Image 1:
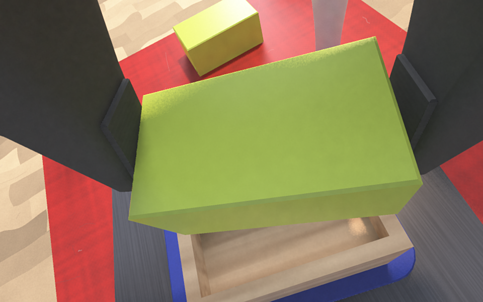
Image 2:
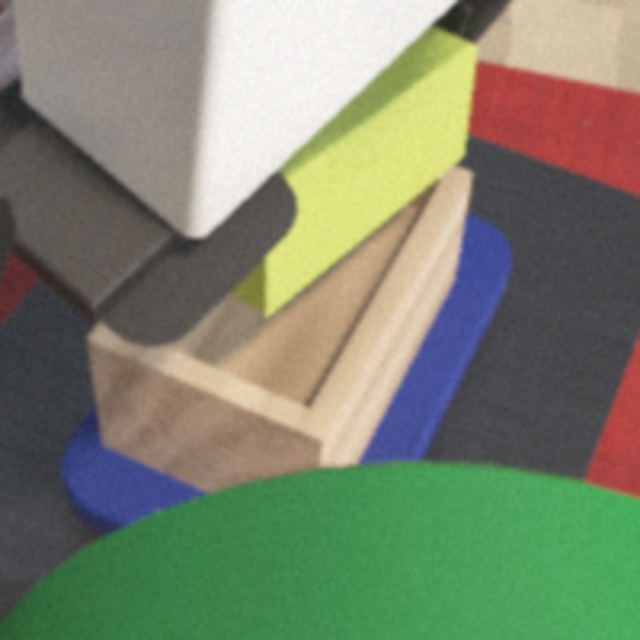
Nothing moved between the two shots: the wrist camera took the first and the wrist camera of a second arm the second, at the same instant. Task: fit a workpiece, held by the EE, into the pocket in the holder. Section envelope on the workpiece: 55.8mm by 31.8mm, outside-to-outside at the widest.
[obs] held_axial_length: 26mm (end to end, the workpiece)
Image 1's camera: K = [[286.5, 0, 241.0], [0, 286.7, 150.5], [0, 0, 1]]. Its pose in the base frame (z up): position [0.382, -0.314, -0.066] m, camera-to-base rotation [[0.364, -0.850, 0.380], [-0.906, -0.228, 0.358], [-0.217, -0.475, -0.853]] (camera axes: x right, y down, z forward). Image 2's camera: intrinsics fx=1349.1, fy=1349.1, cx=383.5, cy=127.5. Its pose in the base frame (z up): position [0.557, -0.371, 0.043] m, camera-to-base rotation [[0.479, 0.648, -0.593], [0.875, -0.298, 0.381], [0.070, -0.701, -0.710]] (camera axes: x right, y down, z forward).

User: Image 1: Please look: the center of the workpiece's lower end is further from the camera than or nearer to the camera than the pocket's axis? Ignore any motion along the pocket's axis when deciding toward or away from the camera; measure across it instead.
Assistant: further
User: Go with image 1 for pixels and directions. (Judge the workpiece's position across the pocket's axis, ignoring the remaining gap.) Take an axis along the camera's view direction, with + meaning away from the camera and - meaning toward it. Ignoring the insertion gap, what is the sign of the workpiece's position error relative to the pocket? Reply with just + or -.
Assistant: +
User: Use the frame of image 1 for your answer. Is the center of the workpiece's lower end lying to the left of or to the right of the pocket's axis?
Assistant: right
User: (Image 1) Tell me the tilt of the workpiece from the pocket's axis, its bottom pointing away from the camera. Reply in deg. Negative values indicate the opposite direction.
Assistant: 4
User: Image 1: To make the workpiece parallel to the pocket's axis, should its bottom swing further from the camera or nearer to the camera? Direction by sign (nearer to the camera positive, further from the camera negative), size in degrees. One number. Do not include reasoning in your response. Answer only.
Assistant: 4
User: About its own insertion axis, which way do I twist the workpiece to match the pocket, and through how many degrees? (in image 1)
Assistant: Counterclockwise, through 14 degrees.
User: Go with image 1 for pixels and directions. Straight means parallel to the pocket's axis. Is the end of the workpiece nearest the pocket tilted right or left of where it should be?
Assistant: right
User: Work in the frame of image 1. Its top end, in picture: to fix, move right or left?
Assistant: right
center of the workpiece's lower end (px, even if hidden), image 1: x=275, y=169
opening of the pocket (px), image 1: x=274, y=211
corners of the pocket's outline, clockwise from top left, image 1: x=182, y=191, x=336, y=137, x=389, y=235, x=201, y=297
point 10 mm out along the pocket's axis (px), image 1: x=270, y=202
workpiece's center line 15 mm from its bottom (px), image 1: x=262, y=149
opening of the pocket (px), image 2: x=292, y=250
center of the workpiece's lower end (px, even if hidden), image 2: x=303, y=194
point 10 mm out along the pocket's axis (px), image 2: x=293, y=216
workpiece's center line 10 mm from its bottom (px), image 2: x=304, y=151
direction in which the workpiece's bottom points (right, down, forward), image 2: [-0.06, 0.79, 0.61]
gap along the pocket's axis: 0.0232 m
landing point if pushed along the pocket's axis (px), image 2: x=299, y=273
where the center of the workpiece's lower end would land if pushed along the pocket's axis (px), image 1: x=283, y=196
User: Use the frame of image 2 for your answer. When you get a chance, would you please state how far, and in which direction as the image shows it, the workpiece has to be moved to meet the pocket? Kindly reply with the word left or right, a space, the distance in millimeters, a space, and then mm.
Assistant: left 1.6 mm
